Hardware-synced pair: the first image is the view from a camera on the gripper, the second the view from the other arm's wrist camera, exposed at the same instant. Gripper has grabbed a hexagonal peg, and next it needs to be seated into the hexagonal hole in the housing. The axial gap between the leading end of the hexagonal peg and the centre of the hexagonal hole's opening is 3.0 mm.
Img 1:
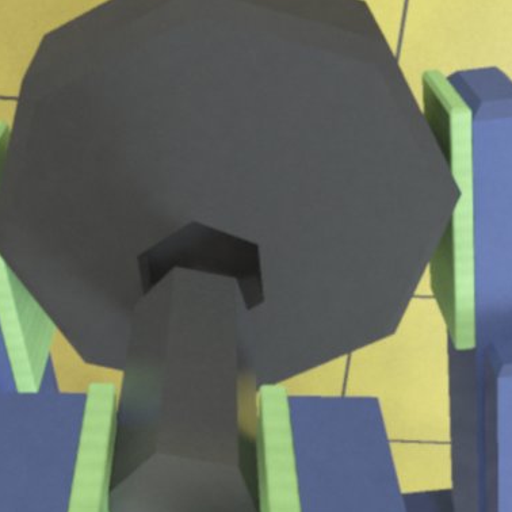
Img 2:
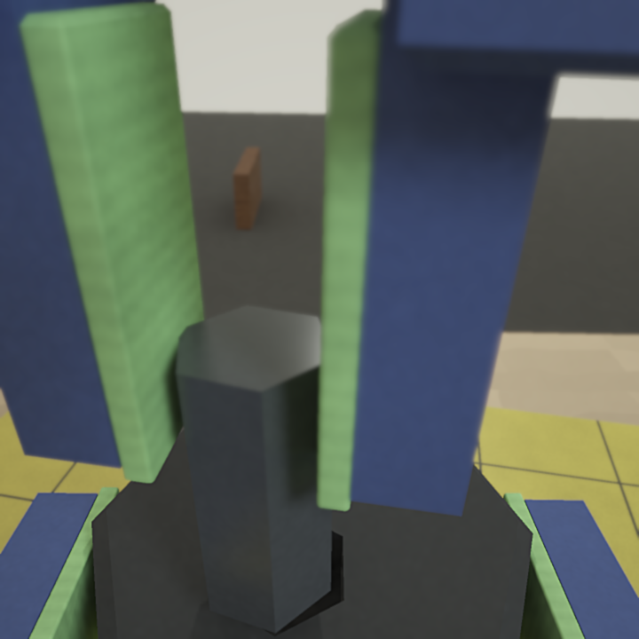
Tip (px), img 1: (194, 315)
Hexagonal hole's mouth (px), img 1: (201, 279)
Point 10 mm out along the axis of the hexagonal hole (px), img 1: (200, 336)
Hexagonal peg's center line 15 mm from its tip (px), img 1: (189, 408)
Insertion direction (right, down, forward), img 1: [-0.02, -0.43, 0.90]
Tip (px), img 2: (267, 570)
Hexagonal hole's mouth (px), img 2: (280, 564)
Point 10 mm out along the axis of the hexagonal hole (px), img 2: (279, 502)
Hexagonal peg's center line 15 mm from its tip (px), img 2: (260, 460)
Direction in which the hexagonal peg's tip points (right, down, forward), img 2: [0.00, 0.88, 0.47]
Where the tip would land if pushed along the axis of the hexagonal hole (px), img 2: (268, 587)
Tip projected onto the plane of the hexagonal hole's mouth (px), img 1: (194, 299)

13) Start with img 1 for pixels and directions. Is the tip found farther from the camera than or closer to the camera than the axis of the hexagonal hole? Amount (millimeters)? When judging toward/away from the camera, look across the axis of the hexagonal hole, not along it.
2.9 mm farther

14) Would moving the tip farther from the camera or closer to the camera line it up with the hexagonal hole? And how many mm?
2.9 mm closer

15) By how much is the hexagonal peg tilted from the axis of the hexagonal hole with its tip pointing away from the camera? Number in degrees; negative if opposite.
+3

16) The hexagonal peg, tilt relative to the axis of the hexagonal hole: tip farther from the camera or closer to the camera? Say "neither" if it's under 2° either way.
Farther

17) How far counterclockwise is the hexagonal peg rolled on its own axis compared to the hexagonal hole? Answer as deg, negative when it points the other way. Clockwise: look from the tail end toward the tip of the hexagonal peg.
+12

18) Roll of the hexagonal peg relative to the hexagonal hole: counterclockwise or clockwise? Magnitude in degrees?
12° counterclockwise

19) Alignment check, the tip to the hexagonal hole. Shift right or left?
Right

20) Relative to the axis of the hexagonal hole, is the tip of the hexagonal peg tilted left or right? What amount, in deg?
1° right

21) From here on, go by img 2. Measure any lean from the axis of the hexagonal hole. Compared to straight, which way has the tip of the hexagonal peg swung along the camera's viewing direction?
Toward the camera
